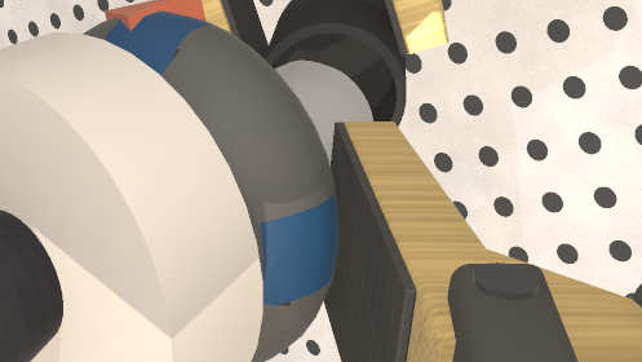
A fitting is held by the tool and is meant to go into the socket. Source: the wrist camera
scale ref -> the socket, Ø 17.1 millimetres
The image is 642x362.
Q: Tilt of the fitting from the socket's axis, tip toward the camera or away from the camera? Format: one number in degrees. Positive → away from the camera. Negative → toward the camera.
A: -9

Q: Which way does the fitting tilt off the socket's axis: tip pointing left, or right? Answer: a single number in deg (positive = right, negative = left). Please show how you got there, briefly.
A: Tip at [325, 121]
30 mm back along its center line: [157, 205]
If it were straight, that would be at [309, 214]
The difference has a component of 155.3 px left
At about 9.66 px/mm, that's 155.3 / 9.66 = 16.1 mm
Its rear end leans asin(16.1 / 30) = 32° that way, so its tip points right
Answer: 32

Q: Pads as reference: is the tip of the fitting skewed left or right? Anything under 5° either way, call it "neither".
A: right

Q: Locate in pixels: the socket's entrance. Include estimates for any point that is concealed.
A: [329, 97]

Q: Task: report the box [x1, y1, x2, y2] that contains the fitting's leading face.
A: [279, 64, 374, 175]

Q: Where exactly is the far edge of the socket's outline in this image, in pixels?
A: [318, 158]

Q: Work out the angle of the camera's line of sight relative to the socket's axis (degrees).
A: 17°

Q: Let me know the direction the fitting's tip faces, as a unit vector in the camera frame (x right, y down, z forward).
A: [0.72, -0.36, 0.60]

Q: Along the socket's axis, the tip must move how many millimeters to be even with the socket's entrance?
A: 9.7 mm

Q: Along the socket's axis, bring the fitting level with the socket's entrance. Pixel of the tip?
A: [329, 97]
